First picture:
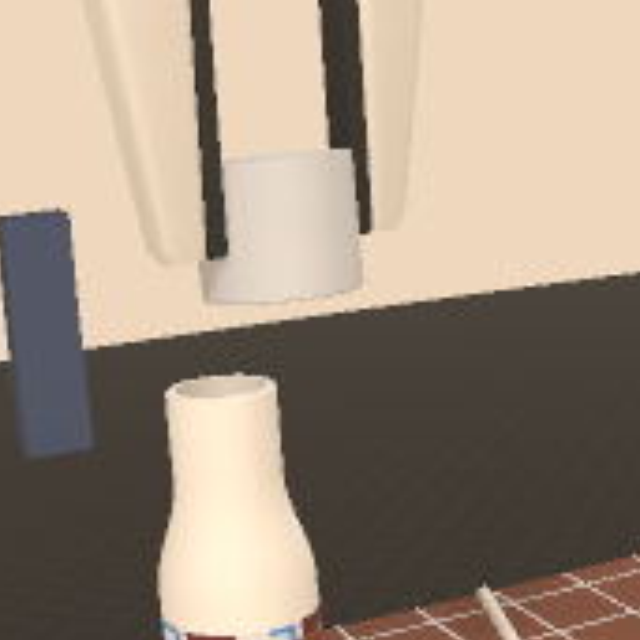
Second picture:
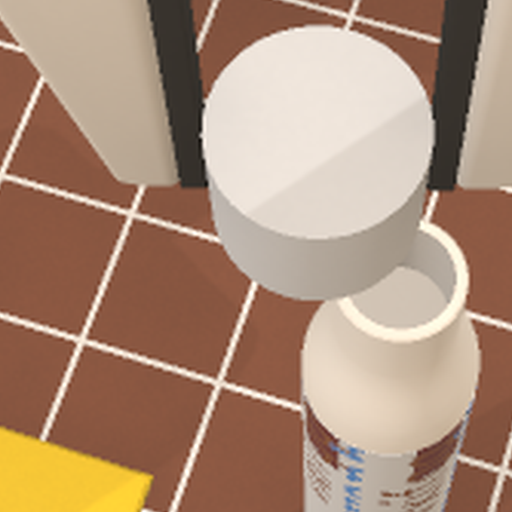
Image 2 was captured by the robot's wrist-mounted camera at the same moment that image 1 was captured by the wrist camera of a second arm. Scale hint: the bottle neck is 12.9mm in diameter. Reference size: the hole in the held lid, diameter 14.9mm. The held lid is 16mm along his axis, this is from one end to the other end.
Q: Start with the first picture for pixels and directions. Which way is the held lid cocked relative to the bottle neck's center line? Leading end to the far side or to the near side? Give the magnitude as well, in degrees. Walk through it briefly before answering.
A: If it were straight, the held lid would be seen about 81° from end-on
It's seen about 83° from end-on
Its top leans 83 - 81 = 2° to the far side, so its leading end points to the near side
Answer: near side, 2°
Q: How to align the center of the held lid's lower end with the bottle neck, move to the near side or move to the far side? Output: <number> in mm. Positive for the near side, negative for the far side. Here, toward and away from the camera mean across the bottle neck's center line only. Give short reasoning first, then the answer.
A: The first picture: leading end at (283, 292), bottle neck at (220, 386)
The second picture: leading end at (317, 202), bottle neck at (400, 276)
Let g be the gap along the axis, d the offset away from the first picture's camera, and s the offset to the right in the first picture
s ≈ 8.2 mm
In the first picture it looks 10.4 mm out along the axis: 0.97 g + 0.22 d - 0.01 s = 10.4
In the second picture it looks 5.8 mm out along the axis: 0.38 g - 0.8 d + 0.46 s = 5.8
Solving: g = 10.3 mm, d = 2.3 mm
Answer: +2.3
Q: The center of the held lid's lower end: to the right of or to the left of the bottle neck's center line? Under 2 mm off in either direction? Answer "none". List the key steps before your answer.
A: Leading end at (283, 292), bottle neck at (220, 386)
Gap along the axis ≈ 10.2 mm
Pushed straight on, it lands at (289, 377)
Its miss has a component of 70.0 px right
Scale that way ≈ 8.57 px/mm
Offset = 70.0 / 8.57 = 8.2 mm
Answer: right
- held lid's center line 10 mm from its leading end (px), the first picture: (274, 207)
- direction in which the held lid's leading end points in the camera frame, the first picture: [0.10, 0.97, 0.21]
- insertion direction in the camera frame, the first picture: [0.07, 0.97, 0.24]
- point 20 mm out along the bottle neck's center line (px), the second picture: (411, 188)
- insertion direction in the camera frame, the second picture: [0.02, 0.37, 0.93]
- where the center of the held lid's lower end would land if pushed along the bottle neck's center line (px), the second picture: (317, 246)
